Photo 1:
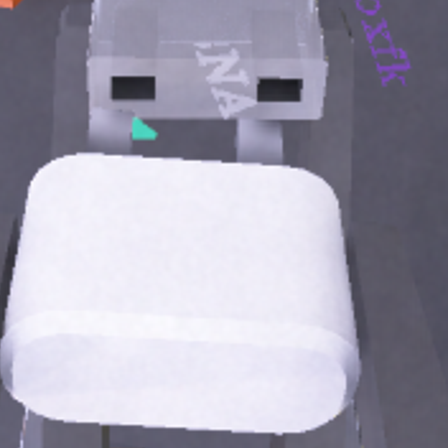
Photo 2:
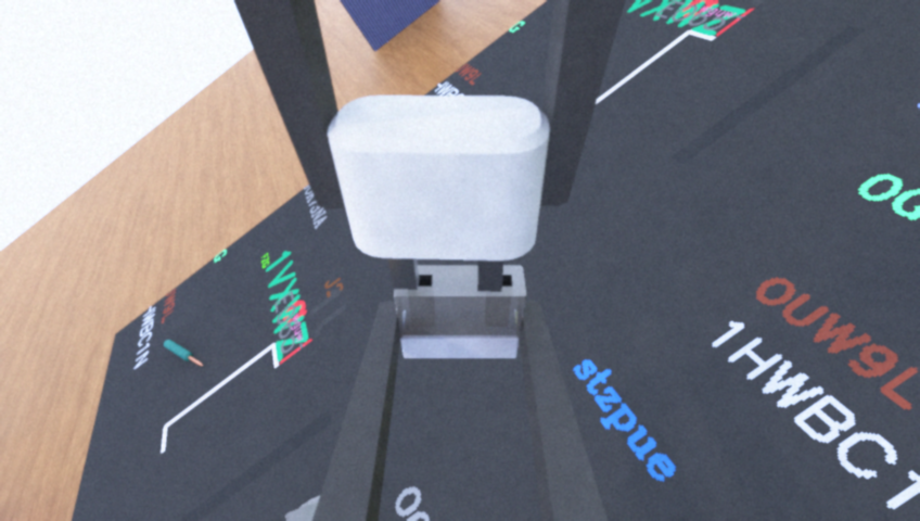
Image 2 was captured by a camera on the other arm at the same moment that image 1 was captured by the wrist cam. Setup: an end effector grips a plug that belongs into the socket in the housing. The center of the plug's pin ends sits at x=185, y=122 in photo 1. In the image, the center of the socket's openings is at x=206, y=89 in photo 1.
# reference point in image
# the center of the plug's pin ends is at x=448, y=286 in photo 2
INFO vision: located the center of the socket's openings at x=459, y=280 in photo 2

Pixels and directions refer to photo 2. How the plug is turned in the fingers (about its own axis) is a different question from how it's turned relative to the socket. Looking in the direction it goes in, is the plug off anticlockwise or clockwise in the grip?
clockwise
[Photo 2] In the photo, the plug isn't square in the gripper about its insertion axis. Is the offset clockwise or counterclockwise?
Clockwise
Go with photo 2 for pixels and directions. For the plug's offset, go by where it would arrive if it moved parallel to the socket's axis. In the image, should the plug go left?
No
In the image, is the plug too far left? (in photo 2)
Yes
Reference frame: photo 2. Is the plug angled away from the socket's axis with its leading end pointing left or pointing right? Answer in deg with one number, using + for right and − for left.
1
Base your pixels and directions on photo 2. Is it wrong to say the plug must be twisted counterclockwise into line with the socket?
No
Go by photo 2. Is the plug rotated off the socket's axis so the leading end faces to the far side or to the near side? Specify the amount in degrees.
0°
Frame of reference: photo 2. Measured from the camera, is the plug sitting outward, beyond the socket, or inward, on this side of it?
Inward
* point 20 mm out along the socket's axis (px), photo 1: x=209, y=177
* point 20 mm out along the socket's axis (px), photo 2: x=459, y=226
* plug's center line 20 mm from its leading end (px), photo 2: x=444, y=229
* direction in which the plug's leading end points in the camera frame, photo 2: [0.02, 0.70, 0.72]
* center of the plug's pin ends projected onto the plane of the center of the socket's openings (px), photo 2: x=448, y=292
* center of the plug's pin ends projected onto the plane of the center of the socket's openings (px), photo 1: x=185, y=111
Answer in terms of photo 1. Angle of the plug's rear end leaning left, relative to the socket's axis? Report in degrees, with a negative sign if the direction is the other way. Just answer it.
1
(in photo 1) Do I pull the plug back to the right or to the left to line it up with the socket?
right
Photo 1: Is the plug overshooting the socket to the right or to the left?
left
